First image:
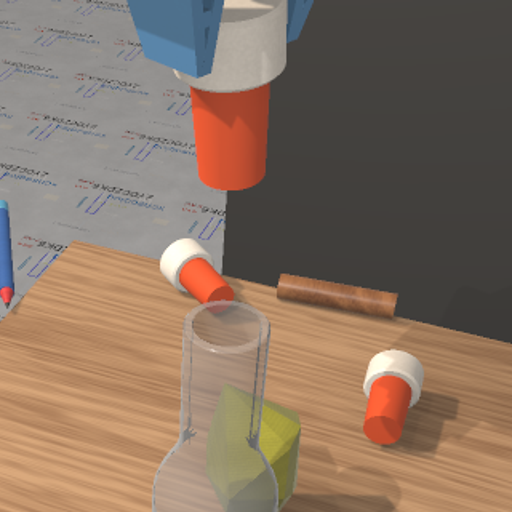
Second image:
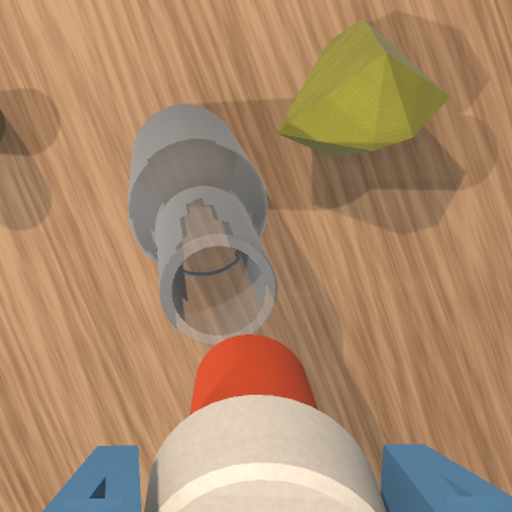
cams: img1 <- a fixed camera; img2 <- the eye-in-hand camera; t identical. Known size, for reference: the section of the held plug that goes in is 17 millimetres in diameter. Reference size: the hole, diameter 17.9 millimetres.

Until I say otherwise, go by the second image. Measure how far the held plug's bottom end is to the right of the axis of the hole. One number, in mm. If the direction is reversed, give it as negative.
1.1
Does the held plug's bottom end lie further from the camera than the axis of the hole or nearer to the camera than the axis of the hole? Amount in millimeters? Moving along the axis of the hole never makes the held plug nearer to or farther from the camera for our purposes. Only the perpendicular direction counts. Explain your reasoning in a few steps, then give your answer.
The second image: tip at (250,387), hole at (218,291)
The first image: tip at (231,172), hole at (226,325)
Let g be the gap along the axis, d the offset away from the second image's camera, and s the offset to the right in the second image
s ≈ 1.1 mm
In the second image it looks 13.6 mm out along the axis: 0.36 g + 0.93 d - 0.01 s = 13.6
In the first image it looks 35.0 mm out along the axis: 0.8 g - 0.24 d + 0.55 s = 35.0
Solving: g = 42.5 mm, d = -1.8 mm
=> 1.8 mm nearer
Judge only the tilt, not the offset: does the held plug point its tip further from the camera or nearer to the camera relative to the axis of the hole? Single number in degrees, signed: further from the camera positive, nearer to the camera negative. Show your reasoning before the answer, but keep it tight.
If it were straight, the held plug would be seen about 28° from end-on
It's seen about 26° from end-on
Its rear end leans 28 - 26 = 2° nearer to the camera, so its tip points further from the camera
=> 2
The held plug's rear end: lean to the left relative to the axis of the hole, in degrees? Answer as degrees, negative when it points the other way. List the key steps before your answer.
Tip at (250,387)
20 mm back along its center line: (258,467)
If it were straight, that would be at (274,472)
The difference has a component of 14.5 px to the left
At about 8.93 px/mm, that's 14.5 / 8.93 = 1.6 mm
Its rear end leans asin(1.6 / 20) = 5° that way, so its tip points to the right
=> 5
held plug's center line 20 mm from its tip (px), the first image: (229,92)
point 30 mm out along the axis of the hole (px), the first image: (233,224)
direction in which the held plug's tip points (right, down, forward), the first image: [0.08, 0.73, 0.68]
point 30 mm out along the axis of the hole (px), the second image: (236,361)
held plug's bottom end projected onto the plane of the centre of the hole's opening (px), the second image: (221,280)
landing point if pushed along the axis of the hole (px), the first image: (222,320)
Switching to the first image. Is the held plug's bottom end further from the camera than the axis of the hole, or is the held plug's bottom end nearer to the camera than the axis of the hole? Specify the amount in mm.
1.8 mm further
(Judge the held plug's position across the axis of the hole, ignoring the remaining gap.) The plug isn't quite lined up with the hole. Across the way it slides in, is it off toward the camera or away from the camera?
away
